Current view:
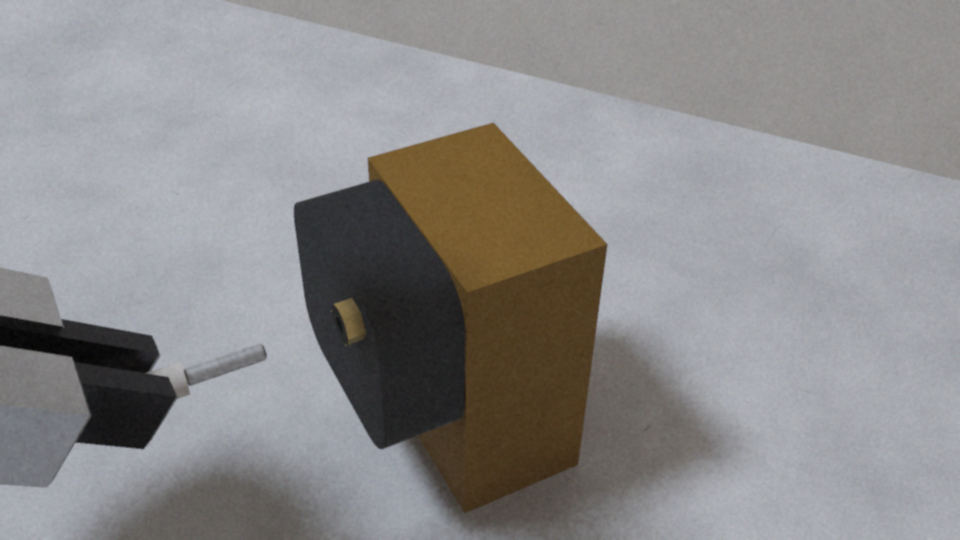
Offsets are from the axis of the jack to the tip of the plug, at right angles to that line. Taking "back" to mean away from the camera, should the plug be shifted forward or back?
back
